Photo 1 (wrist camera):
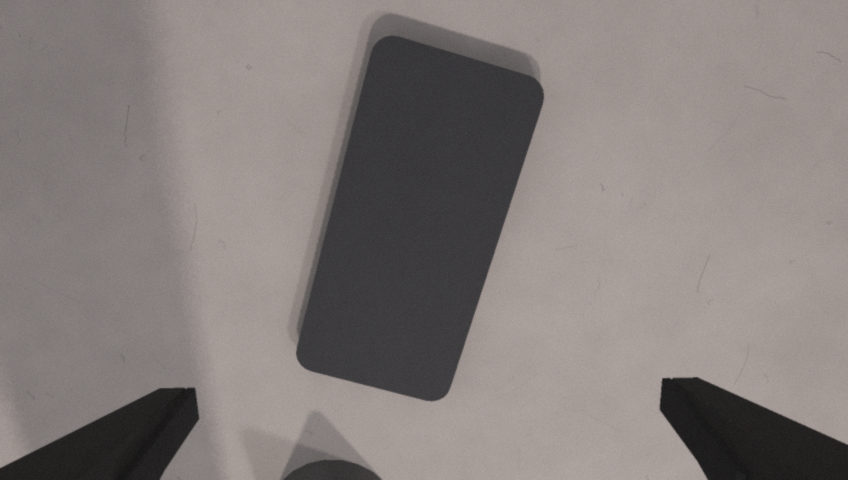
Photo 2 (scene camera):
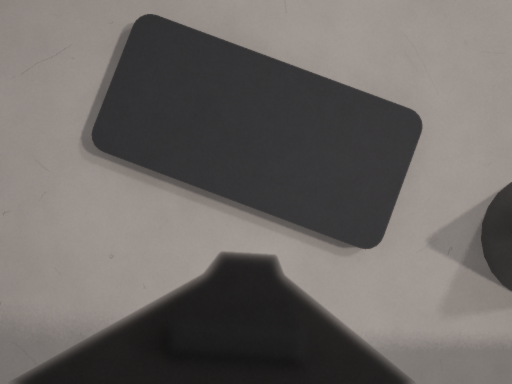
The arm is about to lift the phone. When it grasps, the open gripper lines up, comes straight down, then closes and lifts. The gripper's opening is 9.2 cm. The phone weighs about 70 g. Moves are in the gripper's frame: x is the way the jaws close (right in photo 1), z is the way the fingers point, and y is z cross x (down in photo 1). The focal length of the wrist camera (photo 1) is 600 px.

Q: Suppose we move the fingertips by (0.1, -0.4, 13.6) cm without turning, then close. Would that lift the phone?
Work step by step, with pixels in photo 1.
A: Open fingertips: (317, 227) and (537, 222)
Their height above the table: 0.5 cm
Way in: clear.
The fingers overlap it by 0.3 cm from their tips.
Width at the pads: 7.4 cm
Once gripped, the pads press on it about 15° from head-on.
Weight: about 70 g
Center of mass: (413, 230), 0.3 cm horizontally from the middle of where it's gripped
The pads can hold that.
Answer: Yes
